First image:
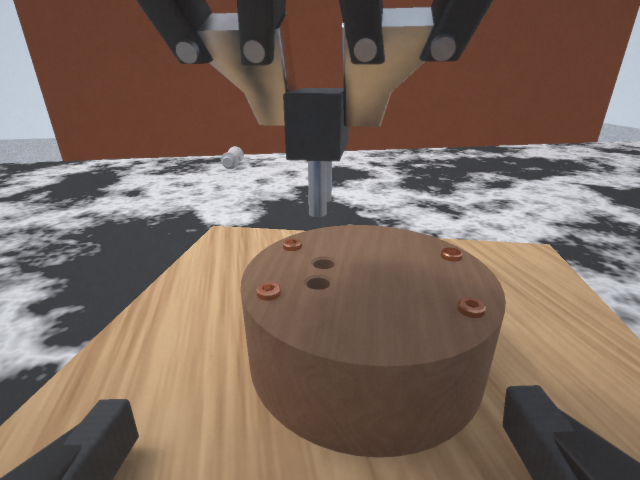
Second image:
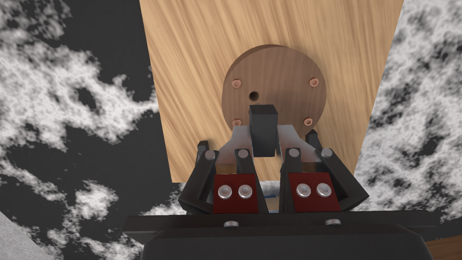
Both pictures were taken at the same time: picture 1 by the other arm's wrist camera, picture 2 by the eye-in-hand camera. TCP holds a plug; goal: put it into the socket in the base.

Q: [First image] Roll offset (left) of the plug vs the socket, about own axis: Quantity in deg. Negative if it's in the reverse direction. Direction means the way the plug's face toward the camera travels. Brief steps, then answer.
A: Across its tip, its midline runs from (313, 206) to (328, 206)
Matched to the socket, that would run from (313, 206) to (328, 206)
So it's rolled about 0°
=> 0

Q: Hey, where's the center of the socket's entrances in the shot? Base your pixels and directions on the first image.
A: (321, 271)

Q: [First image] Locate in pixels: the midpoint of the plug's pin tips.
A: (320, 206)

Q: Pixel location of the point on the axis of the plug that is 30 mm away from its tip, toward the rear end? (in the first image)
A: (320, 94)

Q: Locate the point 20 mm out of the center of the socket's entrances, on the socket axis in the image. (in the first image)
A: (320, 211)

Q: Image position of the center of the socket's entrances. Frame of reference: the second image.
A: (254, 104)

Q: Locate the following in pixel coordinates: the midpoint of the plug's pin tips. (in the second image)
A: (257, 115)

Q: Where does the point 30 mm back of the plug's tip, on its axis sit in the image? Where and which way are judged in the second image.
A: (263, 136)

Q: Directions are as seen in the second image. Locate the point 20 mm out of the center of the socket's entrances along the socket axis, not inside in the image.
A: (257, 114)

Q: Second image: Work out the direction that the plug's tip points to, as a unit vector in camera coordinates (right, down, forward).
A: [-0.01, -0.44, 0.90]

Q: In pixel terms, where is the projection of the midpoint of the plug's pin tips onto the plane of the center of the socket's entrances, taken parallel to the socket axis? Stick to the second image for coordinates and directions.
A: (254, 104)

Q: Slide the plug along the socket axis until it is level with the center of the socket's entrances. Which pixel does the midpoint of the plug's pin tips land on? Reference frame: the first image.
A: (321, 271)
